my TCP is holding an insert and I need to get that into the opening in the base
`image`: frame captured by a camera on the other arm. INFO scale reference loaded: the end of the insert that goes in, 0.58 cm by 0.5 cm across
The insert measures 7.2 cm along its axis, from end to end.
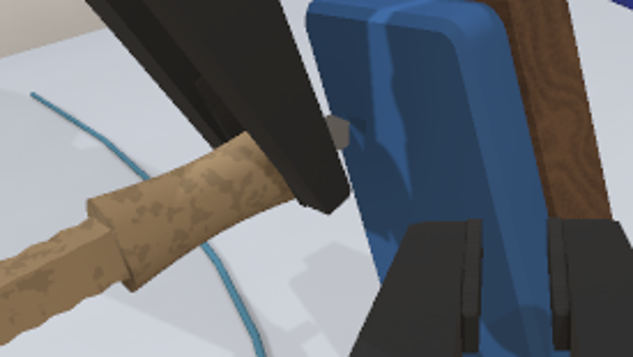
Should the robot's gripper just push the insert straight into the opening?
Not yet. Tilt the insert's tail end 2.9° toward the viewer, pivoting on its tip. Twist it 3.0° anticlockwise, as seen from its tail end. Shift the insert 1.2 mm toward the bottom of the picture and 0.9 mm away from the viewer. Then slide it straight in.
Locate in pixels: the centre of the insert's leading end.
(342,127)
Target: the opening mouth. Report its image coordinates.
(357,128)
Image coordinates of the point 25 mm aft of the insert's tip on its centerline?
(201,199)
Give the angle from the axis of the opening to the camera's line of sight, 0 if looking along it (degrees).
63.0
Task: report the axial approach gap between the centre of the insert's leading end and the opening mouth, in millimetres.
2.6
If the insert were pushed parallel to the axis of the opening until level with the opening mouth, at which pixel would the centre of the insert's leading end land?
(356,120)
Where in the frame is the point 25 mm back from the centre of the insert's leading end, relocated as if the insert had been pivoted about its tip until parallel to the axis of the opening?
(202,195)
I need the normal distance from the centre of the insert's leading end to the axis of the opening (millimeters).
1.5
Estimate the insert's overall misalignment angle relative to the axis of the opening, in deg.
3.1
